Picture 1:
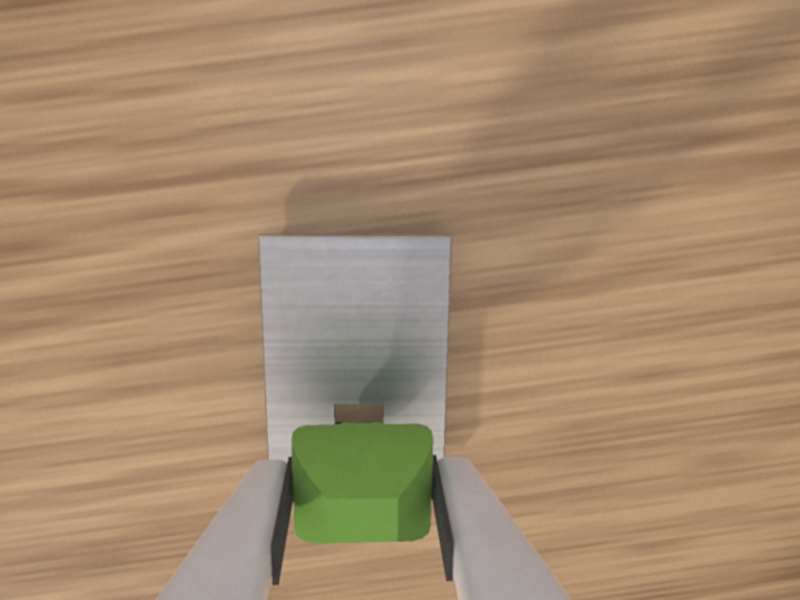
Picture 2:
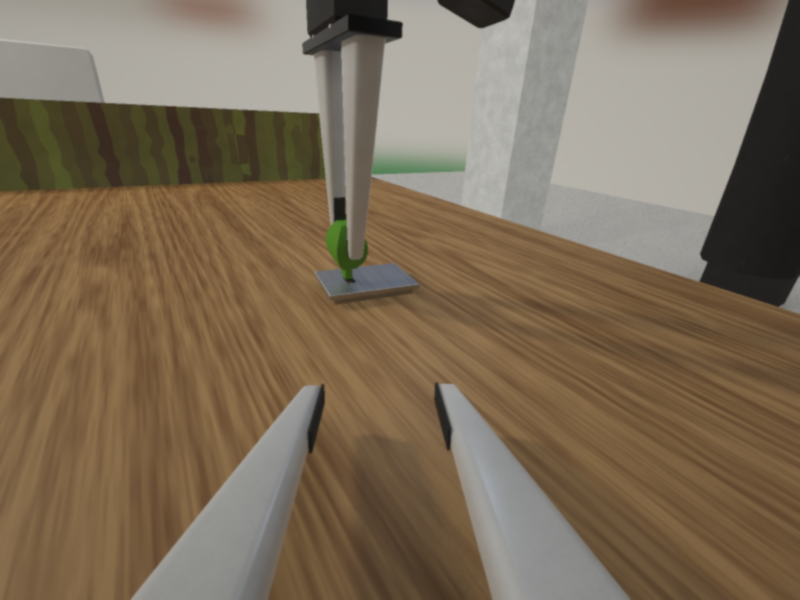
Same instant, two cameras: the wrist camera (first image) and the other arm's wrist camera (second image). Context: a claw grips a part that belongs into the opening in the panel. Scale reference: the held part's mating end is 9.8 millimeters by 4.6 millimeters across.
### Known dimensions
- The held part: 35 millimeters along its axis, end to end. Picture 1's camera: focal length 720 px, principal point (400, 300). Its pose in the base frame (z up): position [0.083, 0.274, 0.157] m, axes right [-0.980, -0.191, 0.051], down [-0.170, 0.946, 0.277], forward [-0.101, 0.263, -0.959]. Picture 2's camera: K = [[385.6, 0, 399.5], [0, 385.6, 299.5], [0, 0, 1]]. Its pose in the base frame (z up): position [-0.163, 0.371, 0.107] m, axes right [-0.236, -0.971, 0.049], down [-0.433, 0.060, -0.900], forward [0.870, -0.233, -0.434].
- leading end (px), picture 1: (362, 430)
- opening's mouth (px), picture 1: (359, 416)
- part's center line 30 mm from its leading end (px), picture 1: (362, 503)
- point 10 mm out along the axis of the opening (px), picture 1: (358, 436)
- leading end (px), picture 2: (346, 276)
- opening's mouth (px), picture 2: (349, 279)
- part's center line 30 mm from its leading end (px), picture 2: (346, 231)
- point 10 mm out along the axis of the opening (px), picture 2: (349, 265)
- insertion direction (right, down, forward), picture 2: [-0.05, 0.90, 0.43]
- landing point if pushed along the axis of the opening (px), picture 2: (346, 280)
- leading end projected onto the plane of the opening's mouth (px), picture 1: (362, 424)
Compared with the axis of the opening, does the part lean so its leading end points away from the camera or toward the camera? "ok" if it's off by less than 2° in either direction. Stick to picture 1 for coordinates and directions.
ok
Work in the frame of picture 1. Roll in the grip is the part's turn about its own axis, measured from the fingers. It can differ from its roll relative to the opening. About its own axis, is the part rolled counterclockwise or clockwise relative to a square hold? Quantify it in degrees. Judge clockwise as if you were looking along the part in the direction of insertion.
0°
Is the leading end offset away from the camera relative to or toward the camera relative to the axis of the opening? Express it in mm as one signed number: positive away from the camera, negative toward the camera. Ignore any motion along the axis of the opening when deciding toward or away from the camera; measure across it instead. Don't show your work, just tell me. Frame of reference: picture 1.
2.2
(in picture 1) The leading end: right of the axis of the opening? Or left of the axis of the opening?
right
